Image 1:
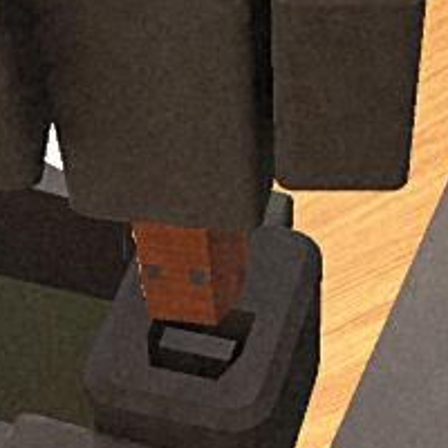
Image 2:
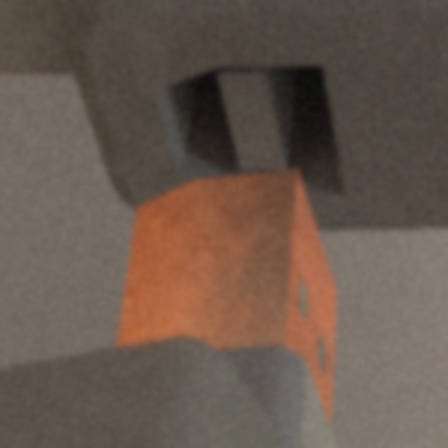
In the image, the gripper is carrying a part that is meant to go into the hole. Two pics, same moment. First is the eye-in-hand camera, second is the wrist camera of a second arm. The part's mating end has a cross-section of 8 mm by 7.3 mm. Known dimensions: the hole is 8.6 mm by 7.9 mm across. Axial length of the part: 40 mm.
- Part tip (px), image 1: (192, 290)
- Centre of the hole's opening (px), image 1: (196, 337)
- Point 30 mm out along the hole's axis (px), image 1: (167, 62)
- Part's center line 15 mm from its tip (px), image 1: (175, 150)
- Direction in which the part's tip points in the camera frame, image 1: [0.02, 0.61, 0.79]
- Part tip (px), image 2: (237, 237)
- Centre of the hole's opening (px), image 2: (251, 135)
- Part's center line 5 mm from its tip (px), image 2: (229, 323)
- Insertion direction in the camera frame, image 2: [0.00, -0.80, 0.60]
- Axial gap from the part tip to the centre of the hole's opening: 6.3 mm
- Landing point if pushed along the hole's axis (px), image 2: (252, 135)
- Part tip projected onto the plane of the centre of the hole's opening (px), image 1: (197, 337)
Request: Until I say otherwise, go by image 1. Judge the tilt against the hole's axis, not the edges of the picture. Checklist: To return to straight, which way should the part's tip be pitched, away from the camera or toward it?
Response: The tip should be pitched 3° away from the camera.
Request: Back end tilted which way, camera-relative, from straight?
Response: Away from the camera.
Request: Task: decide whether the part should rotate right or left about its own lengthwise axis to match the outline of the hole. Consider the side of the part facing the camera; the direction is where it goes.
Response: Left
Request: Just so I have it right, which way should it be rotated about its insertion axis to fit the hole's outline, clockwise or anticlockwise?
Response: Clockwise
